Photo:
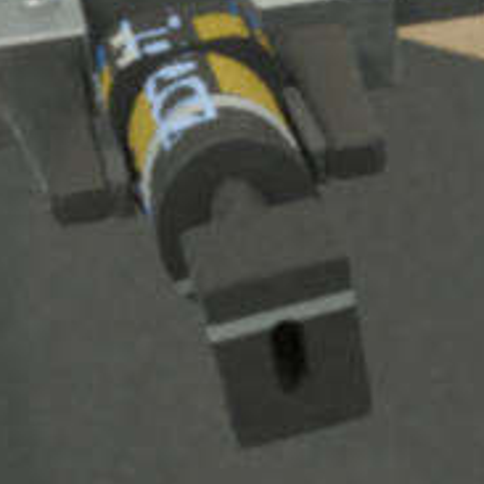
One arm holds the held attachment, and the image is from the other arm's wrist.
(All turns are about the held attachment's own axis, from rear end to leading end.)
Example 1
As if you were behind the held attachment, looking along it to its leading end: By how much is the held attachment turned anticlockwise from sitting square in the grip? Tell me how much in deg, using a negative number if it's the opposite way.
-5
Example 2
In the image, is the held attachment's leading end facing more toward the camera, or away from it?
Toward
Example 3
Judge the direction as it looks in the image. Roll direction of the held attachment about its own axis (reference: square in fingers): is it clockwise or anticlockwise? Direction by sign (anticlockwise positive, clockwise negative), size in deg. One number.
5
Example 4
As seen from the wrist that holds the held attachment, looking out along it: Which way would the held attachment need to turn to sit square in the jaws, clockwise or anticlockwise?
Anticlockwise
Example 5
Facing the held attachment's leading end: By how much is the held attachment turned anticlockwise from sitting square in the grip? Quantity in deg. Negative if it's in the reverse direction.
5
